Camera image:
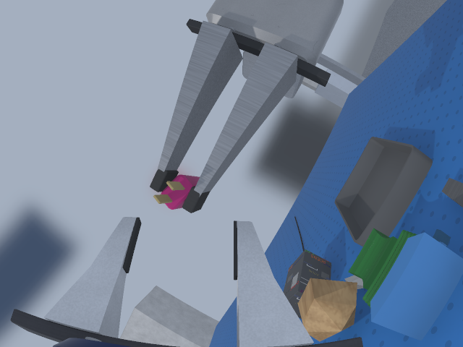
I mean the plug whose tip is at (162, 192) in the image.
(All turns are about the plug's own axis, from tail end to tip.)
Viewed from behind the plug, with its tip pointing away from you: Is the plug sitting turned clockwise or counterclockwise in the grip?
counterclockwise
